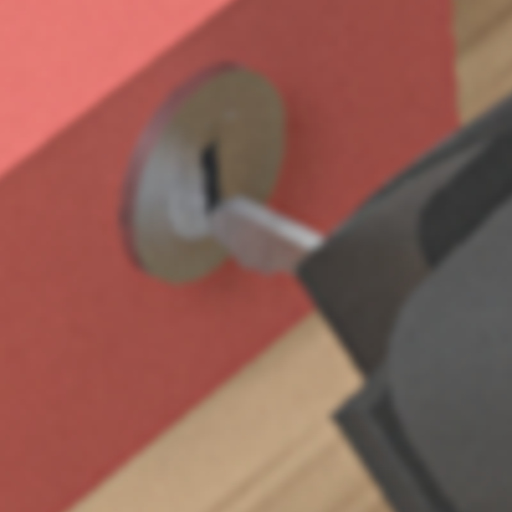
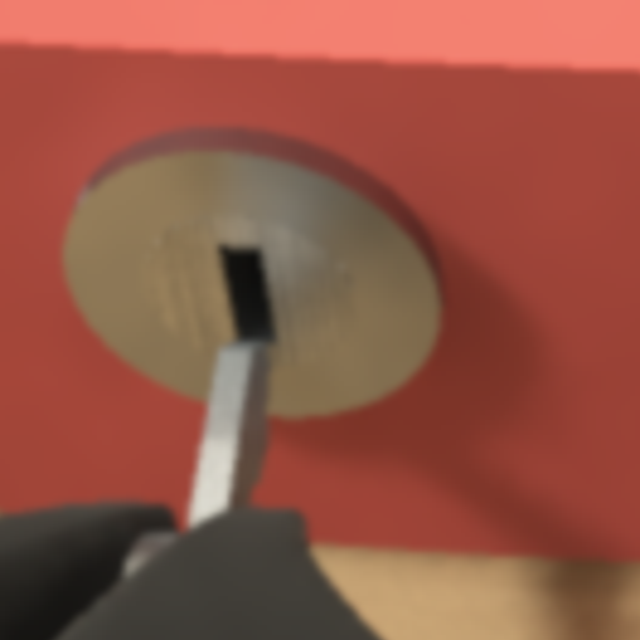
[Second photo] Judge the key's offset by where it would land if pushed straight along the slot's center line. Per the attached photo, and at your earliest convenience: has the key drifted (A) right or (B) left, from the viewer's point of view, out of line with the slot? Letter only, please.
A
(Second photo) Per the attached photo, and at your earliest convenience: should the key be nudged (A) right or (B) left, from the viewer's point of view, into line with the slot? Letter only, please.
B
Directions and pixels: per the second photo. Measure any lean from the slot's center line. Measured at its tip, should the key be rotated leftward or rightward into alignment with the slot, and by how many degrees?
Rightward, 3°
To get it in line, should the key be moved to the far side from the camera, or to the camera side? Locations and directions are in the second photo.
To the camera side, 6 mm.
